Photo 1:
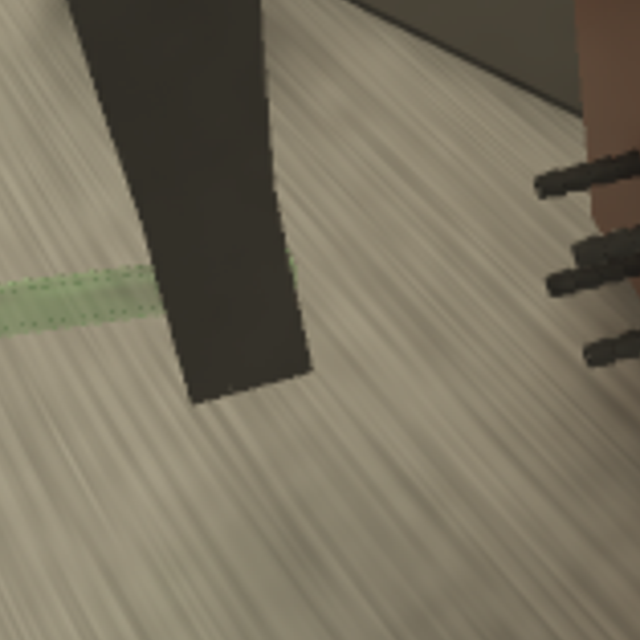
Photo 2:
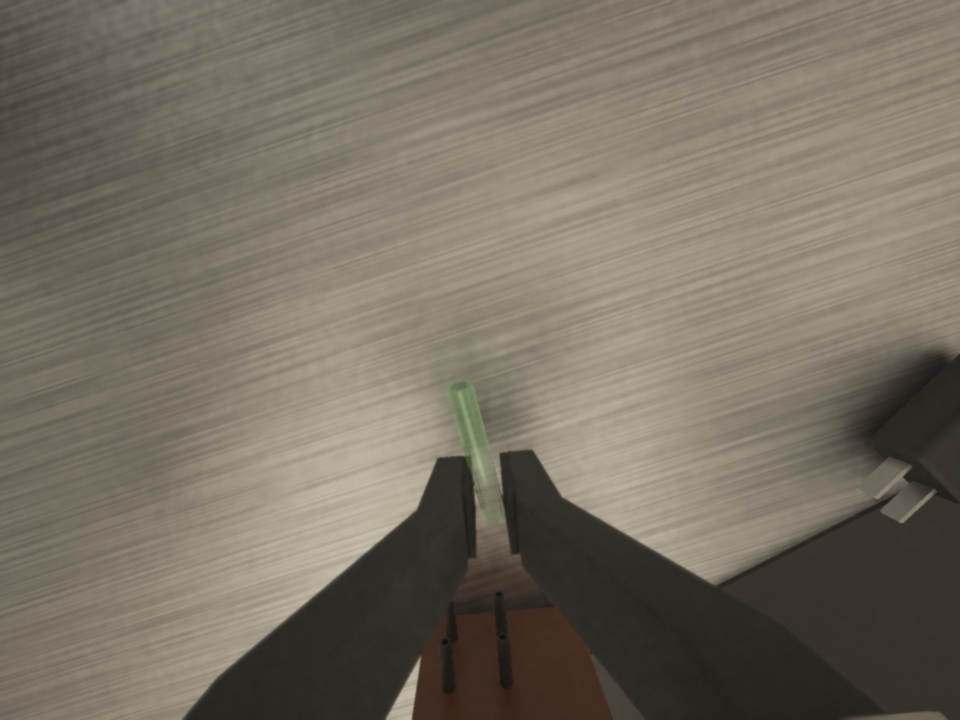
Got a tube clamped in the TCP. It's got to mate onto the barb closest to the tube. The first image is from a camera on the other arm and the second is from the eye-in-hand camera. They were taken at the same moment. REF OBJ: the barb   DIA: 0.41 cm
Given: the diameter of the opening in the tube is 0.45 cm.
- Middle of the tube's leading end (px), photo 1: [289, 271]
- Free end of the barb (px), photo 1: [536, 188]
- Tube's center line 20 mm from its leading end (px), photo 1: [147, 290]
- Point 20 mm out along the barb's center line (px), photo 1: [395, 224]
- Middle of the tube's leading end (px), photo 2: [495, 516]
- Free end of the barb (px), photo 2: [502, 636]
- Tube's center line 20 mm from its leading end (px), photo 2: [480, 461]
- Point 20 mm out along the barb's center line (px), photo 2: [497, 573]
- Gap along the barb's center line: 35.1 mm
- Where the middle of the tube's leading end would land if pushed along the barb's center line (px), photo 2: [504, 626]
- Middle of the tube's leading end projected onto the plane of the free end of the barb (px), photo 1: [537, 207]

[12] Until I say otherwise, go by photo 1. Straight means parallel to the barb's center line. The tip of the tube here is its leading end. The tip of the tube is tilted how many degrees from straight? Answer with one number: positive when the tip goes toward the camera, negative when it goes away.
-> -16°

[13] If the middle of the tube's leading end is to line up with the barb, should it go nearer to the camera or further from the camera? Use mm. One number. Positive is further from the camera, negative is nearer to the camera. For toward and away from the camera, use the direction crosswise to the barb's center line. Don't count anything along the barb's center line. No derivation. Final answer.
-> -2.7

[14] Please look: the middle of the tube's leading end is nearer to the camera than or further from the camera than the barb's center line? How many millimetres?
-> 2.7 mm further

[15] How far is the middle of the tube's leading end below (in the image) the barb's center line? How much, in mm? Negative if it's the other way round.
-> 2.6

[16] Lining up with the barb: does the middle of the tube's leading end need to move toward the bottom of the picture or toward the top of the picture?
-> Up
